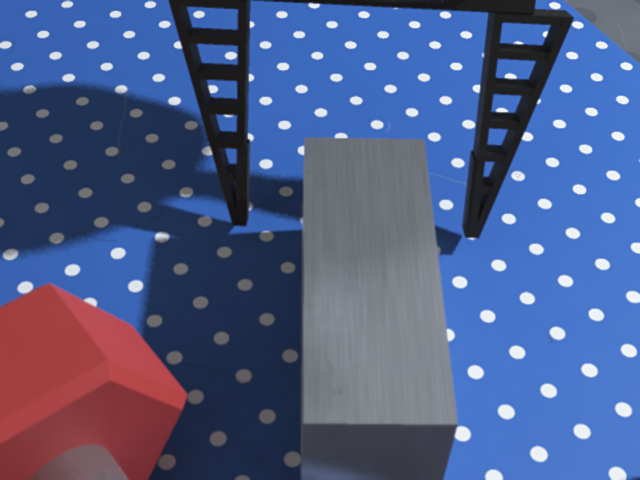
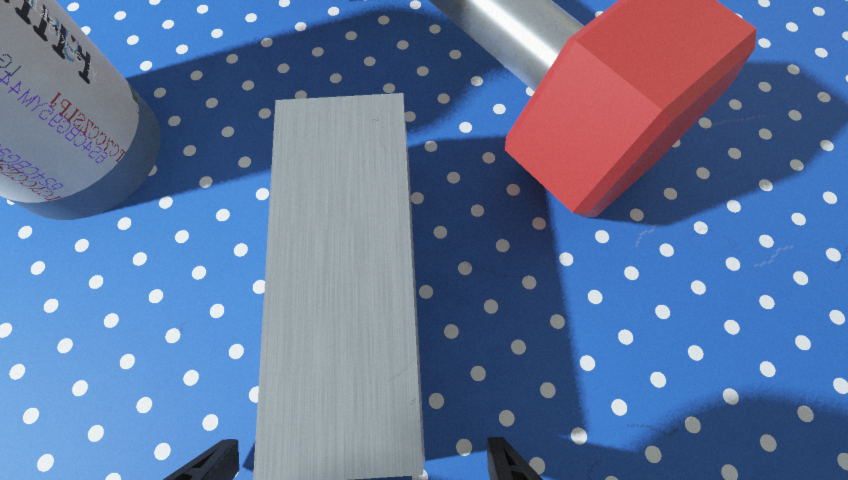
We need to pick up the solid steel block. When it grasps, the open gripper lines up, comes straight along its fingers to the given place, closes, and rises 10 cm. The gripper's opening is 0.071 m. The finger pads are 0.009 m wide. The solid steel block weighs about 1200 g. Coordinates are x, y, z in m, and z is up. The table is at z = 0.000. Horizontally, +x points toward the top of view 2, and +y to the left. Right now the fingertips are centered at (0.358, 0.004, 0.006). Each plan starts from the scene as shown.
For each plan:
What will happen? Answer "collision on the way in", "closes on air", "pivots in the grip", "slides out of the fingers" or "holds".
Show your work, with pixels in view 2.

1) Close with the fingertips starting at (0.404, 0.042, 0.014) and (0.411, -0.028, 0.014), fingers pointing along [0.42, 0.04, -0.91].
Open fingertips: (238, 290) and (470, 267)
Their height above the table: 0.014 m
Way in: clear.
The fingers overlap it by 0.033 m from their tips.
Width at the pads: 0.037 m
Once gripped, the pads press on it head-on.
Weight: about 1200 g
Center of mass: (351, 283)
The pads can hold that.
Answer: holds

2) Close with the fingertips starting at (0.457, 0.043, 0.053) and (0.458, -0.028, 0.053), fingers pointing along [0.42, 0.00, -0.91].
Open fingertips: (212, 59) and (476, 54)
Their height above the table: 0.053 m
Way in: clear.
Between the pads: nothing. They close 0.021 m to the side of it.
Answer: closes on air

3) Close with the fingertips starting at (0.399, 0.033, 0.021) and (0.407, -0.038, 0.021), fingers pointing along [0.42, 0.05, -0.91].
Open fingertips: (260, 300) and (505, 270)
Their height above the table: 0.021 m
Way in: clear.
The fingers overlap it by 0.025 m from their tips.
Width at the pads: 0.036 m
Once gripped, the pads press on it head-on.
Weight: about 1200 g
Center of mass: (351, 283)
The pads can hold that.
Answer: holds

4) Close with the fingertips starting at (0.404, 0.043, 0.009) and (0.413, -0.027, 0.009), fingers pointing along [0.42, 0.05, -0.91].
Open fingertips: (241, 291) and (465, 265)
Their height above the table: 0.009 m
Way in: clear.
The fingers overlap it by 0.038 m from their tips.
Width at the pads: 0.037 m
Once gripped, the pads press on it head-on.
Weight: about 1200 g
Center of mass: (351, 283)
The pads can hold that.
Answer: holds

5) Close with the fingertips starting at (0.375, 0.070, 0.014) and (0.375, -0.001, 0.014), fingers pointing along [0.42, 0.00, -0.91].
Open fingertips: (128, 390) and (378, 388)
Their height above the table: 0.014 m
Way in: a finger hits the solid steel block at (379, 465).
Answer: collision on the way in

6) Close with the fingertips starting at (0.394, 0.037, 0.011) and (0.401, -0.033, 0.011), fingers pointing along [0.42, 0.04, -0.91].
Open fingertips: (254, 324) and (487, 300)
Their height above the table: 0.011 m
Way in: clear.
The fingers overlap it by 0.036 m from their tips.
Width at the pads: 0.036 m
Once gripped, the pads press on it head-on.
Weight: about 1200 g
Center of mass: (351, 283)
The pads can hold that.
Answer: holds

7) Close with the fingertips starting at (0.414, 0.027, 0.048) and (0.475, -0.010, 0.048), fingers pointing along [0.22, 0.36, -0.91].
Open fingertips: (256, 212) and (407, 20)
Their height above the table: 0.048 m
Way in: clear.
Between the pads: nothing. They close 0.004 m short of it.
Answer: closes on air

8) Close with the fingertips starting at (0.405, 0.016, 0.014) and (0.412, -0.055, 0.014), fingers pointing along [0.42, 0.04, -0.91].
Open fingertips: (326, 285) and (556, 262)
Their height above the table: 0.014 m
Way in: a finger hits the solid steel block at (290, 328).
Answer: collision on the way in
